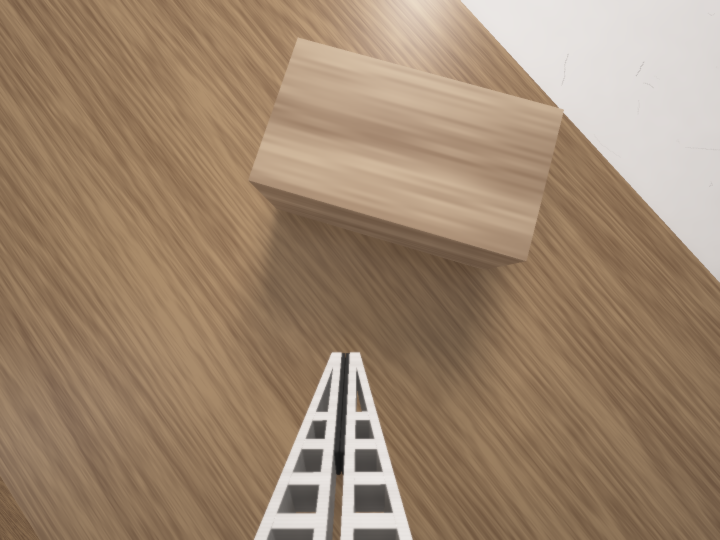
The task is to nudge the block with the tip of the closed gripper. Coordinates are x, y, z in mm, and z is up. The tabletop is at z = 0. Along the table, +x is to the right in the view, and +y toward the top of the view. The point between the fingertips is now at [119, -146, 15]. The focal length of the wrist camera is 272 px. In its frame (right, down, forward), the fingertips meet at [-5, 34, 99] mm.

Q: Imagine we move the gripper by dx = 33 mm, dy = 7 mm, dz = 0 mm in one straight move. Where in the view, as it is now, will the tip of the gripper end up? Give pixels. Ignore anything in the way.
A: [437, 344]

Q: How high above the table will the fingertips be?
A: 15 mm

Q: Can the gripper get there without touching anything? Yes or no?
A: Yes

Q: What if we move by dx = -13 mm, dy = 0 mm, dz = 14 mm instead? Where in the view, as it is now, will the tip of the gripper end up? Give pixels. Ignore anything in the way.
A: [300, 375]

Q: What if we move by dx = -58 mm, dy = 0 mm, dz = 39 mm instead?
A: [79, 407]
